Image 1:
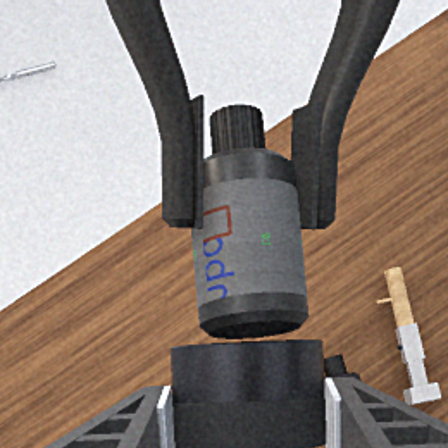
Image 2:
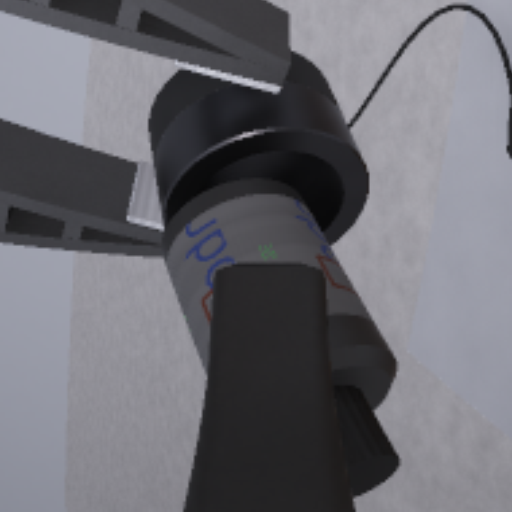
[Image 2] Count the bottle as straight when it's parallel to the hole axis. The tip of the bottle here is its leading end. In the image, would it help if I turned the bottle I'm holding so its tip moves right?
Yes

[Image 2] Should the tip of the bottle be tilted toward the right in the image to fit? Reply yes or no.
yes

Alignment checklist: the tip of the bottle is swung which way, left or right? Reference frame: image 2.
left

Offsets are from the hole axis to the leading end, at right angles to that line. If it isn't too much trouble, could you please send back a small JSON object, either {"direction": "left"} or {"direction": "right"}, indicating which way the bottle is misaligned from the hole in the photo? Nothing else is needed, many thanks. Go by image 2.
{"direction": "left"}

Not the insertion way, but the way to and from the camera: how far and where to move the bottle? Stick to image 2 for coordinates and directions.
1.2 mm farther from the camera

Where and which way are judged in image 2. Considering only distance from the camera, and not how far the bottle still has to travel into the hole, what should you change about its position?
Move it farther from the camera
